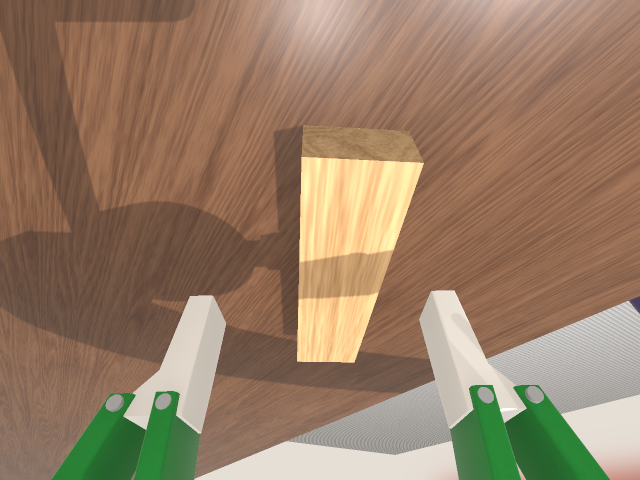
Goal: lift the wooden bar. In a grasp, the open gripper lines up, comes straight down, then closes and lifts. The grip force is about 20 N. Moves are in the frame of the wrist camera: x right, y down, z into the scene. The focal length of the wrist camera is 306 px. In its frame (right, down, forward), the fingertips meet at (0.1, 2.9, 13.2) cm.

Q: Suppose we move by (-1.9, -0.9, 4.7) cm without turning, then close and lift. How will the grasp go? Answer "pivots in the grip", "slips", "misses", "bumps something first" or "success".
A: bumps something first

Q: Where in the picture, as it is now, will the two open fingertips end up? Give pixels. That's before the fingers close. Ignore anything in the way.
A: (213, 276) and (363, 273)
